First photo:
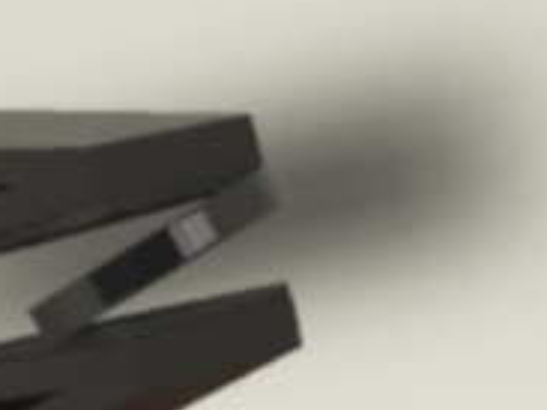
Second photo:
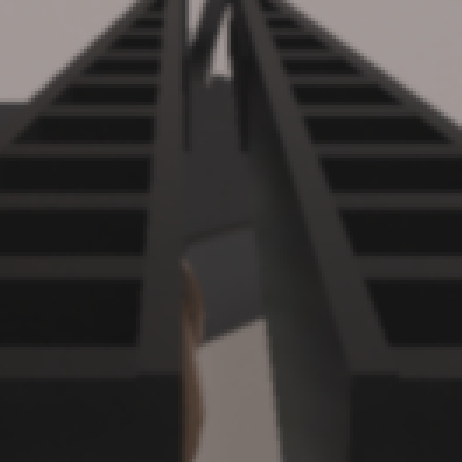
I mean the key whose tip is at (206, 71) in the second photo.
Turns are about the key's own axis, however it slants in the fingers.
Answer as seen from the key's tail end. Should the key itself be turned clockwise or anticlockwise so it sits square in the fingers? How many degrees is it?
17.3° anticlockwise
